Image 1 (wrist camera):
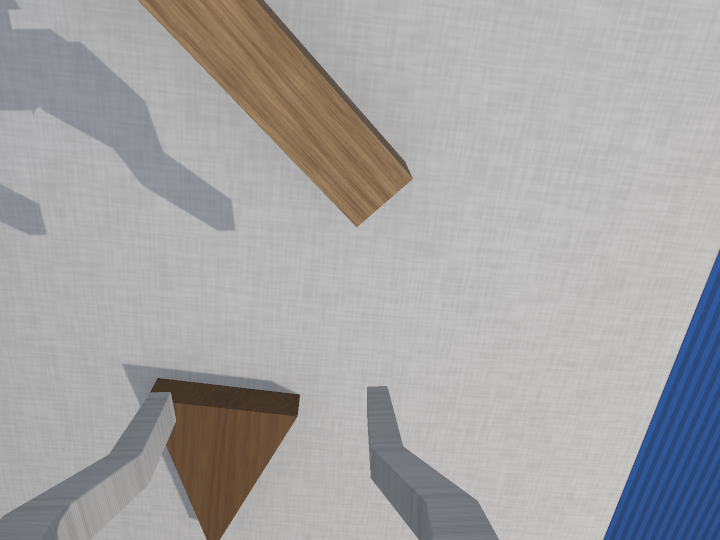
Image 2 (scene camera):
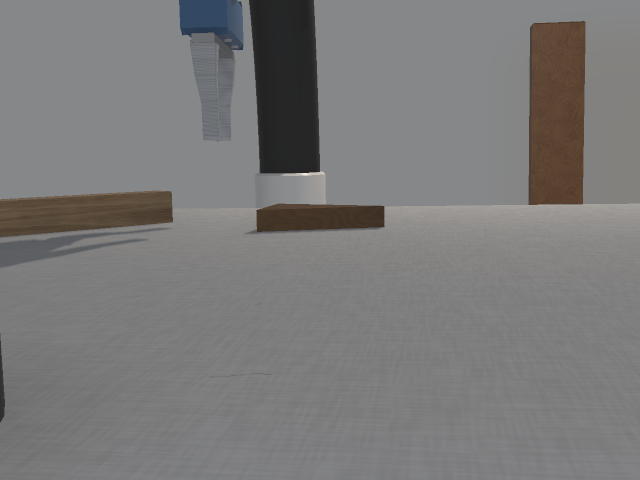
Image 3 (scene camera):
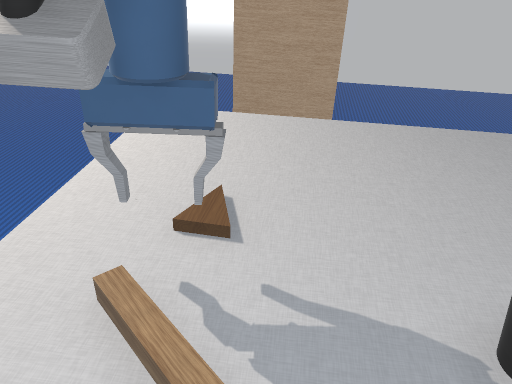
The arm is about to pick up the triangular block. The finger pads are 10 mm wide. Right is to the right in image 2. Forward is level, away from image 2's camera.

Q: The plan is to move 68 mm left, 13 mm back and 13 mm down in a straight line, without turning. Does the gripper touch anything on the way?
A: No.
